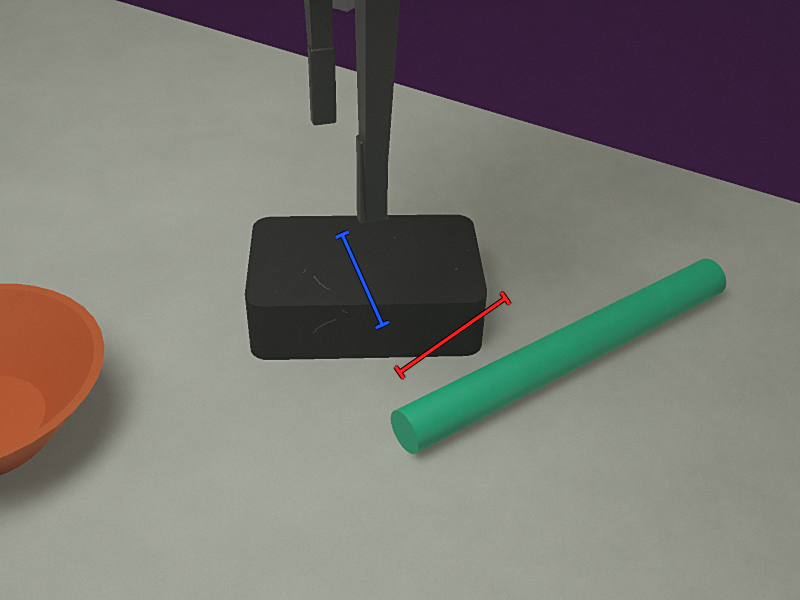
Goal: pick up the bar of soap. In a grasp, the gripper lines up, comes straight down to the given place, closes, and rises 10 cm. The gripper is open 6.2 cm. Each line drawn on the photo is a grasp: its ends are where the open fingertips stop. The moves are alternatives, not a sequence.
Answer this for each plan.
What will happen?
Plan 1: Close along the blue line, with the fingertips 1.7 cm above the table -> A finger hits the bar of soap on the way in.
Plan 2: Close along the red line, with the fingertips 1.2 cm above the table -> It slips out as the fingers close.
